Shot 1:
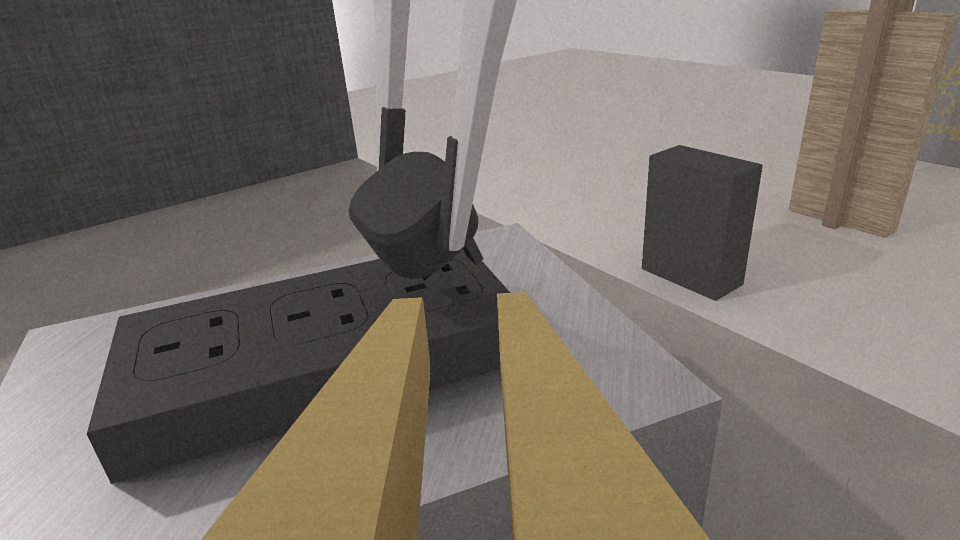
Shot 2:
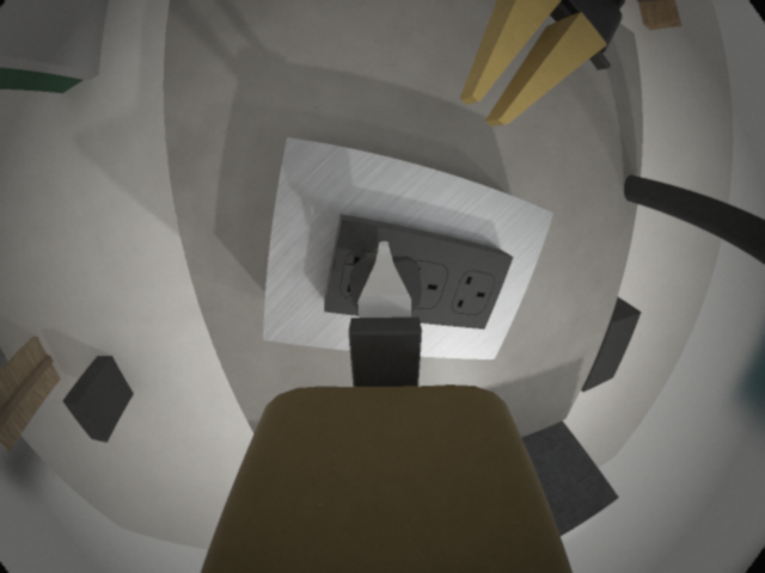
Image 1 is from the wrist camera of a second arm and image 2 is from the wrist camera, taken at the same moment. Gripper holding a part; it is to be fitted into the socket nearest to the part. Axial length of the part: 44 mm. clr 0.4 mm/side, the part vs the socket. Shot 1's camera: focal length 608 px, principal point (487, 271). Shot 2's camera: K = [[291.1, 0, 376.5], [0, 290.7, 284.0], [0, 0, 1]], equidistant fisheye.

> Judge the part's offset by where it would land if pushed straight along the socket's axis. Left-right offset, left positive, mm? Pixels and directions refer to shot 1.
-5.2 mm

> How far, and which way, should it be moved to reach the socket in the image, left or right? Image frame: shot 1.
5.2 mm left

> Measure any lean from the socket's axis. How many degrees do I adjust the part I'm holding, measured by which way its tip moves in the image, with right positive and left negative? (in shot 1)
-17°

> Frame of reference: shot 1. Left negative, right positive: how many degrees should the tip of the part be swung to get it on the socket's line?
-17°

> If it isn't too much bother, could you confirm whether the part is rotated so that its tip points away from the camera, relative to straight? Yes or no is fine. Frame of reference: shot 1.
Yes

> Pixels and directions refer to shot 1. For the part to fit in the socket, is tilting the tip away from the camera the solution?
No

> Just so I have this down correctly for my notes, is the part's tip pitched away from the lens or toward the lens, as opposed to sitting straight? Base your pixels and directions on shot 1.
Away

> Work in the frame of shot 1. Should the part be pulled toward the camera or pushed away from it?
pulled

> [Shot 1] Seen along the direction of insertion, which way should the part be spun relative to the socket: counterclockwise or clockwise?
It should be spun clockwise.

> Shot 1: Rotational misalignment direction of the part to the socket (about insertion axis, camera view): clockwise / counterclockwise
counterclockwise

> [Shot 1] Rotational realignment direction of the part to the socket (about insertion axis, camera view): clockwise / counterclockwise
clockwise
